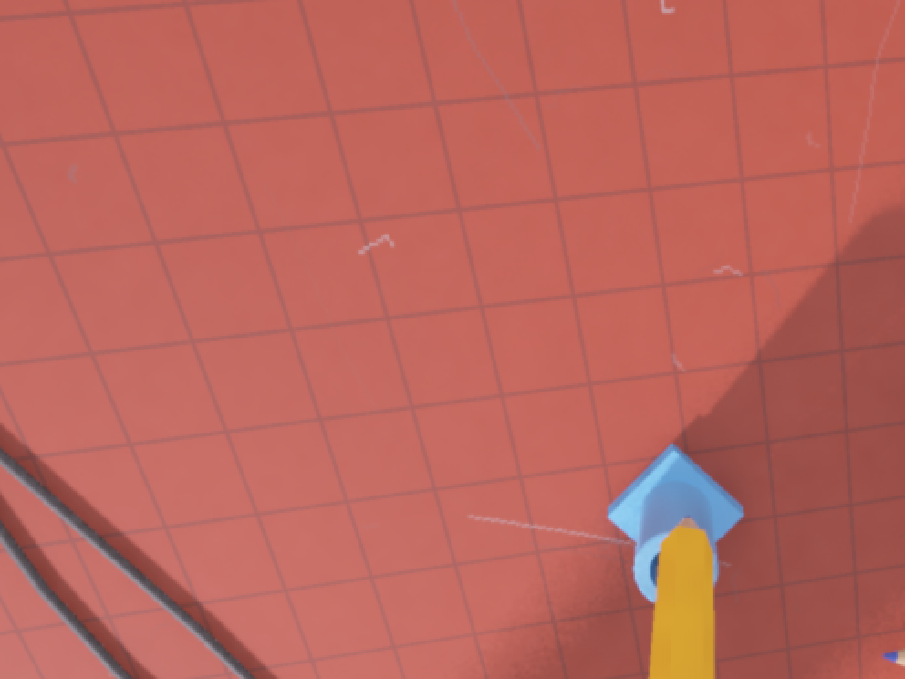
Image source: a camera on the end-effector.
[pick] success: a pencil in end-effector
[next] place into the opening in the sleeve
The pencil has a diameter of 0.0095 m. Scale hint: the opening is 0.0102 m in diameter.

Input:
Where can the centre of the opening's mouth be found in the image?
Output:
(676, 571)
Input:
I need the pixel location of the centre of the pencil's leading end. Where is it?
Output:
(687, 517)
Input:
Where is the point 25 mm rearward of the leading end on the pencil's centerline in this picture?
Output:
(685, 582)
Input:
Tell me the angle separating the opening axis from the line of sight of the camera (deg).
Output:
21
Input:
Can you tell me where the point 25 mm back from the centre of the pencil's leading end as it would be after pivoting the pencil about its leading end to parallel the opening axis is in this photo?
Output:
(689, 565)
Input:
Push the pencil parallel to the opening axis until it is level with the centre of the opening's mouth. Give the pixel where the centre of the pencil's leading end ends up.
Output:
(687, 517)
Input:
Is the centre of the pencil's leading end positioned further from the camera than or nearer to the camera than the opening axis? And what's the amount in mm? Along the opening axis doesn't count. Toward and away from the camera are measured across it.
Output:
11 mm nearer
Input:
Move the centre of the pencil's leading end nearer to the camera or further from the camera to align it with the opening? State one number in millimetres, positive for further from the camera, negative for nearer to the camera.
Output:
+11
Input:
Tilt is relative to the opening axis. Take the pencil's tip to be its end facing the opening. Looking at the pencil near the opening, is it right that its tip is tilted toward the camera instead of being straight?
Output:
Yes
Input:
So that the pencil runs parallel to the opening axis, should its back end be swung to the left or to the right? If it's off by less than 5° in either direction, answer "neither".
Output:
neither
